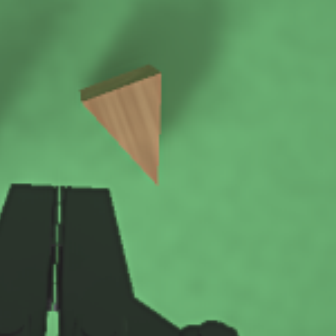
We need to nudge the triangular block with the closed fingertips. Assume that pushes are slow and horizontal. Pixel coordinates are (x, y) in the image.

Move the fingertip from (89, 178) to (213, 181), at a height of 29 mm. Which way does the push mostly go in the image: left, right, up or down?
right

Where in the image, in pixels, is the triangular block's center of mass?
(129, 112)

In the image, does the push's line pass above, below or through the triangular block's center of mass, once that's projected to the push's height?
Below it

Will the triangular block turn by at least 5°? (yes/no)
yes
